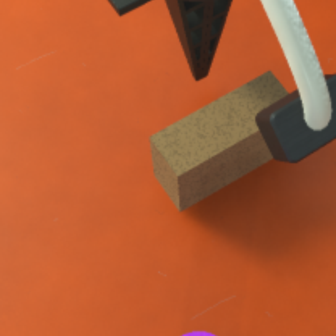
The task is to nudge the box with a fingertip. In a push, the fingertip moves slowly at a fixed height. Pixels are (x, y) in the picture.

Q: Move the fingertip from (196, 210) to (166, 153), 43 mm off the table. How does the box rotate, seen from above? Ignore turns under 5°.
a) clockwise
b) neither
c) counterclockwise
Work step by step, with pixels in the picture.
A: In the picture, it goes mostly up.
The center of mass is at (224, 142). Projected to the push's height, it's at (224, 125).
The push's line passes left of the center of mass.
Pushing up, left of the center of mass, turns it clockwise.
Answer: a
